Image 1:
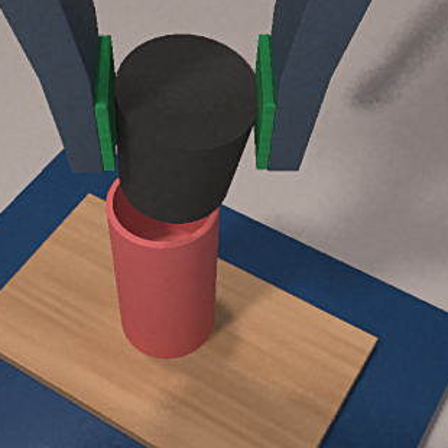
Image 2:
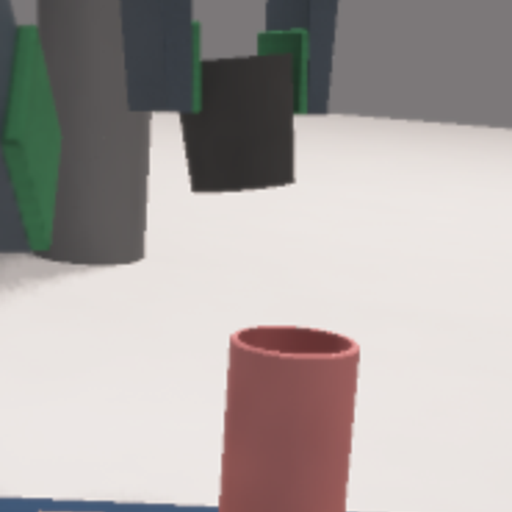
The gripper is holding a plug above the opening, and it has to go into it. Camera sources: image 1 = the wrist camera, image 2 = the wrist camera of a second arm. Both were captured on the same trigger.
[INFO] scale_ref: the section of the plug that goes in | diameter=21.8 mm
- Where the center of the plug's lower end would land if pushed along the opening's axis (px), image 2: x=234, y=322
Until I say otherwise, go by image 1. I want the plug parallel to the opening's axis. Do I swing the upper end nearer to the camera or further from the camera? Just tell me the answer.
Further
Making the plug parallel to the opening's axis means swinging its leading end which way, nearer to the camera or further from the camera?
Nearer
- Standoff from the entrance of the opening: 27.1 mm
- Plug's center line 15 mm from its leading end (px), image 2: x=236, y=108
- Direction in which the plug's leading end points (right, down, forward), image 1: [-0.11, 0.47, 0.87]
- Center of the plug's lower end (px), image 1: x=174, y=175
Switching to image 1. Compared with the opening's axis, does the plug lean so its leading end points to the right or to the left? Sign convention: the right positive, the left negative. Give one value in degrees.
-6
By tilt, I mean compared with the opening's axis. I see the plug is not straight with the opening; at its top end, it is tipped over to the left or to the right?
It is tipped to the right.
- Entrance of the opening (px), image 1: x=162, y=201
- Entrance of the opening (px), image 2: x=295, y=340
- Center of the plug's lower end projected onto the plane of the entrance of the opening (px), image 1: x=176, y=261
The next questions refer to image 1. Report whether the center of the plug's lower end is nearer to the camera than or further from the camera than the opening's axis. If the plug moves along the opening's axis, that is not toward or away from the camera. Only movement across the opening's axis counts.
Nearer
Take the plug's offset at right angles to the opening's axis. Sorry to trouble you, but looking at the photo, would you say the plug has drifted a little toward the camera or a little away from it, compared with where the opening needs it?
toward
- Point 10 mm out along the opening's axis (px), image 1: x=161, y=171
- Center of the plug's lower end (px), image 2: x=243, y=186
